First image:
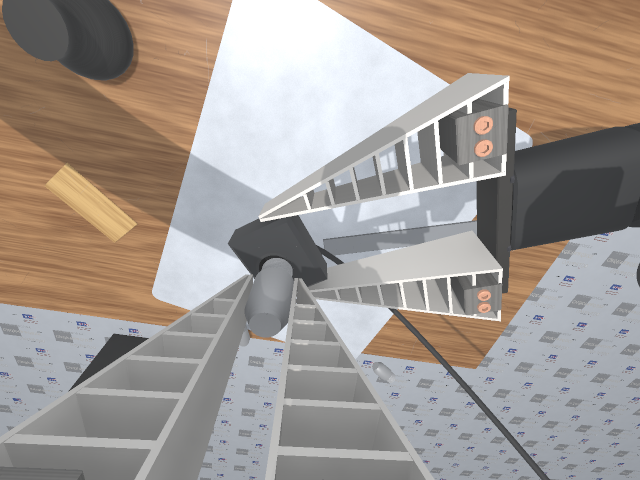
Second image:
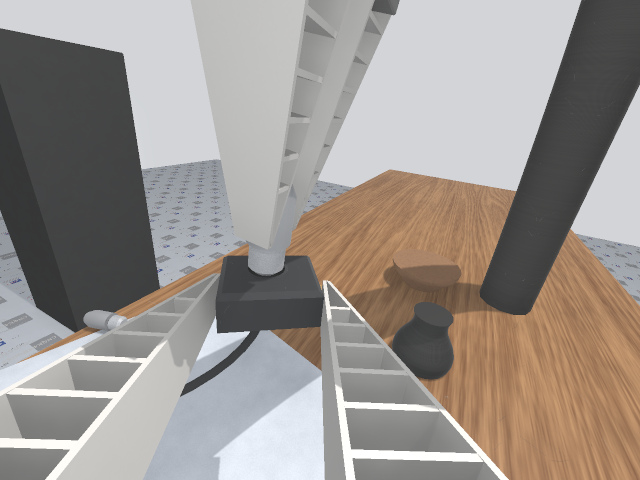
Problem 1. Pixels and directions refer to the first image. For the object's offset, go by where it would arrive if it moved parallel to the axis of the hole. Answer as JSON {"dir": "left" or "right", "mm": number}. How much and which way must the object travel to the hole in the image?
{"dir": "left", "mm": 1.6}
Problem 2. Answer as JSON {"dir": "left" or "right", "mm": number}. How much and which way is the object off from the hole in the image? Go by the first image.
{"dir": "right", "mm": 1.6}
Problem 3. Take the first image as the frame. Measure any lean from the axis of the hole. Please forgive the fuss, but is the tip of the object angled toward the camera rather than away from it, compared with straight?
No
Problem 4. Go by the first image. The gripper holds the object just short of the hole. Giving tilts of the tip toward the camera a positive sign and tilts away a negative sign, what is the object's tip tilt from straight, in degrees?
-4°
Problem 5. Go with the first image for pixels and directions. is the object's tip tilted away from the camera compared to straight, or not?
yes
